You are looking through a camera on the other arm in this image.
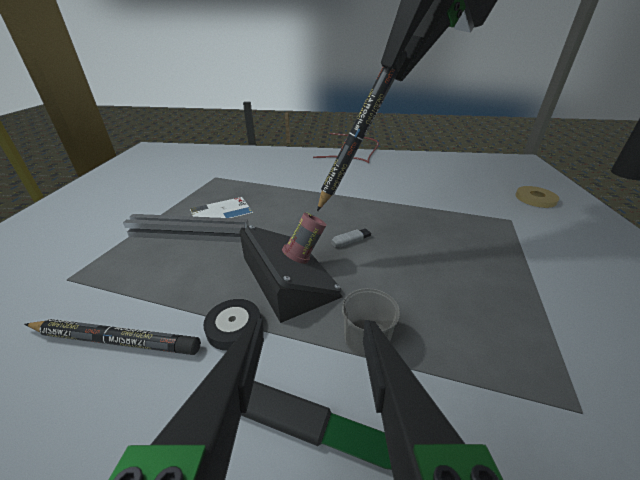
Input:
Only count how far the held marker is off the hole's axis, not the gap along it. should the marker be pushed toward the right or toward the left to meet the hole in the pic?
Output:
toward the right
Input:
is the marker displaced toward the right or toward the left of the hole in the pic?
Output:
toward the left
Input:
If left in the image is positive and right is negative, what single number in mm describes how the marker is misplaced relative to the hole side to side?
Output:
+1.9 mm
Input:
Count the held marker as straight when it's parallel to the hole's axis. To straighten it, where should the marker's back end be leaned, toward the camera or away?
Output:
It should be leaned away from the camera.
